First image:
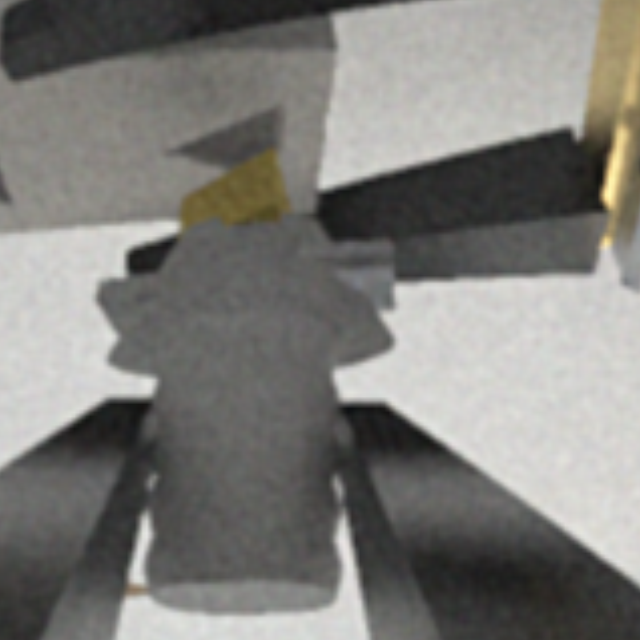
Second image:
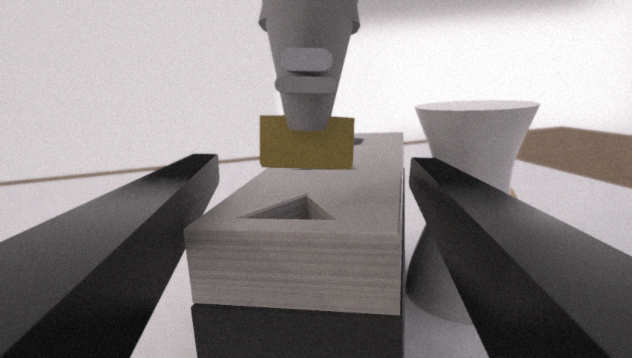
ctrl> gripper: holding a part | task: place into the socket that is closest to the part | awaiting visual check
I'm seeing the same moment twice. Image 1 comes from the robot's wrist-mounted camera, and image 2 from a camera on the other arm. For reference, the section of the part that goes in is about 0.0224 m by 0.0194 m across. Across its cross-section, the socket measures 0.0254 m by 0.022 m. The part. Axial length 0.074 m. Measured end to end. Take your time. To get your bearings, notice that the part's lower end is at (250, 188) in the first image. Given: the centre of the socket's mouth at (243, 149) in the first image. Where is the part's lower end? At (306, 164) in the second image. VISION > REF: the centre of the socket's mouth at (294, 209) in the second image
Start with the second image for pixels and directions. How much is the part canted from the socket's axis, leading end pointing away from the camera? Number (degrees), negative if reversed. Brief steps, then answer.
If it were straight, the part would be seen about 78° from end-on
It's seen about 82° from end-on
Its tail end leans 82 - 78 = 4° away from the camera, so its leading end points towards the camera
Final answer: -4
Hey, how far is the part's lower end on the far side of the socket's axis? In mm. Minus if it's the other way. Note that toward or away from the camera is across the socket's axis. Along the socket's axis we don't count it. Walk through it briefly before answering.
The second image: leading end at (306, 164), socket at (294, 209)
The first image: leading end at (250, 188), socket at (243, 149)
Let g be the gap along the axis, d the offset away from the second image's camera, and s the offset to the right in the second image
s ≈ 3.9 mm
In the second image it looks 11.1 mm out along the axis: 0.95 g + 0.3 d - 0.01 s = 11.1
In the first image it looks 0.7 mm across the axis (right is positive): -0.98 d - 0.19 s = 0.7
Solving: g = 12.2 mm, d = -1.5 mm
Final answer: -1.5
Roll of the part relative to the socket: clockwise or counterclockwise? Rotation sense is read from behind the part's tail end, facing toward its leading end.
Counterclockwise
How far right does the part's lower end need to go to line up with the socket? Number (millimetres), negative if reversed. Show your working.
Leading end at (306, 164), socket at (294, 209)
Gap along the axis ≈ 12.1 mm
Pushed straight in, it lands at (309, 210)
Its miss has a component of 14.6 px right
Scale that way ≈ 3.79 px/mm
Offset = 14.6 / 3.79 = 3.9 mm
Final answer: -3.9
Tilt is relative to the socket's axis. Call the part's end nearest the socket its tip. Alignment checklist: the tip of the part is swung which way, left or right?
left
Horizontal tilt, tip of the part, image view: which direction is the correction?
Right
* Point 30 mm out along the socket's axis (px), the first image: (254, 285)
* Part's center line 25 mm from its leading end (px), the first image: (248, 306)
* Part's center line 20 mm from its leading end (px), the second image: (308, 85)
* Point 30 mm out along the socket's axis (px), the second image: (287, 94)
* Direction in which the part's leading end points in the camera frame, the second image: [-0.02, 0.99, 0.17]
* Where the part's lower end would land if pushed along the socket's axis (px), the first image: (246, 136)
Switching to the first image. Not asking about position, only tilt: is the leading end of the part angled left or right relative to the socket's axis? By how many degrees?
Right, 5°
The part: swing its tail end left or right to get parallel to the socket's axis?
Right
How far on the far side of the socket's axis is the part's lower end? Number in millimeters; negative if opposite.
-4.1
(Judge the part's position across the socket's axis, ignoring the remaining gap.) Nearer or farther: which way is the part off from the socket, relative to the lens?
Nearer
